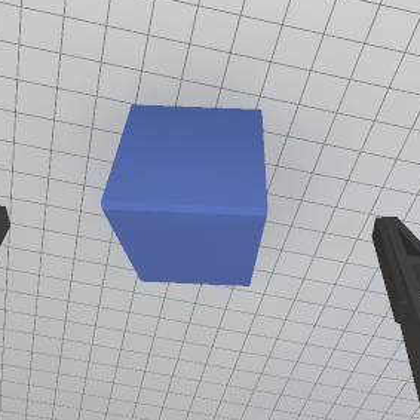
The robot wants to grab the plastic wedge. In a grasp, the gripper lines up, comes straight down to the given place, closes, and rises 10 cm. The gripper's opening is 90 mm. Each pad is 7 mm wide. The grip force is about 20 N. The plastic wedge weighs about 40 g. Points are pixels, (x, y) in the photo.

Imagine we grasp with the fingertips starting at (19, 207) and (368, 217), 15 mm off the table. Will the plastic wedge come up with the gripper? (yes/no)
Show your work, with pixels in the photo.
Way in: clear.
The fingers overlap it by 13 mm from their tips.
Width at the pads: 33 mm
Once gripped, the pads press on it head-on.
Weight: about 40 g
Center of mass: (192, 206), 0 mm horizontally from the middle of where it's gripped
The pads can hold that.
Answer: yes
